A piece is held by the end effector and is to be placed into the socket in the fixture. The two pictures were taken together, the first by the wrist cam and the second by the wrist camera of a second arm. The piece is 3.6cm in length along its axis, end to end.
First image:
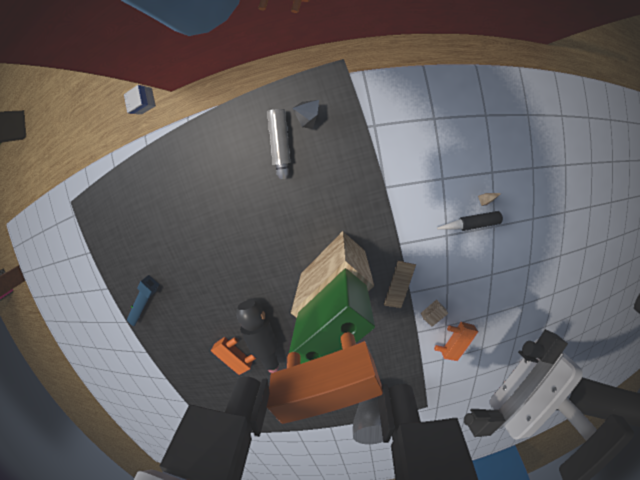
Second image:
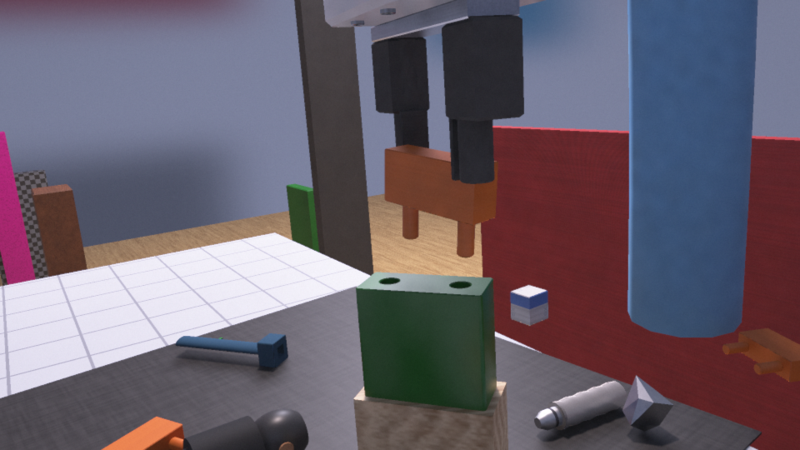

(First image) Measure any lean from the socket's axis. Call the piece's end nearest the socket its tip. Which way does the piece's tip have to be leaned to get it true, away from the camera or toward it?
Toward
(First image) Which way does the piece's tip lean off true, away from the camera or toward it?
Away
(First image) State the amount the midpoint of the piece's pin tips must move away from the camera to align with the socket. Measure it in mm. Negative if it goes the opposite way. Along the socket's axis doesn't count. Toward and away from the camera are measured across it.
7.9
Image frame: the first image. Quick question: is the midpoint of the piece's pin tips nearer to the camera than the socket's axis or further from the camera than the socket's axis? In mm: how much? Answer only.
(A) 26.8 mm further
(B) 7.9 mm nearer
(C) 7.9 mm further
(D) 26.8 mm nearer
B
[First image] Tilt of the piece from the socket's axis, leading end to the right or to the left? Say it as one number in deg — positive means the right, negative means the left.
-6
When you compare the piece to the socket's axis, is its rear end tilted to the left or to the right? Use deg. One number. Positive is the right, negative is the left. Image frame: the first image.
6
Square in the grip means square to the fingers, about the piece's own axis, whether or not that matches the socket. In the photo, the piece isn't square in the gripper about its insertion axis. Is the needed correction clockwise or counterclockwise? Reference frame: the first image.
Clockwise
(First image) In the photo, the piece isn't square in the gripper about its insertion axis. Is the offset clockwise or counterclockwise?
Counterclockwise
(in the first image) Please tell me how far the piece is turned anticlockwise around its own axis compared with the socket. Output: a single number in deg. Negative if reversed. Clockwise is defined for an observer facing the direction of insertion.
-25
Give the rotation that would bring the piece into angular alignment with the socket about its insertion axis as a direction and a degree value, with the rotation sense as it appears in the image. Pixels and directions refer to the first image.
anticlockwise 25 deg
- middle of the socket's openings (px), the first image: [329, 343]
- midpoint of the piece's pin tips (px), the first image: [320, 347]
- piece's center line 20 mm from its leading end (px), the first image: [322, 376]
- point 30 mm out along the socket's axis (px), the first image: [328, 385]
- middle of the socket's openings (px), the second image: [424, 282]
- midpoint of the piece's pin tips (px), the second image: [436, 245]
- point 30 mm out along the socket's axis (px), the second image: [419, 205]
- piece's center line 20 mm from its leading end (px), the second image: [437, 195]
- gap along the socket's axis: 12.1 mm
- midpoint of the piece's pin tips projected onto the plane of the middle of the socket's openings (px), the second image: [438, 276]
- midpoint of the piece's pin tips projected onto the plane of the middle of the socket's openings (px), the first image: [321, 331]
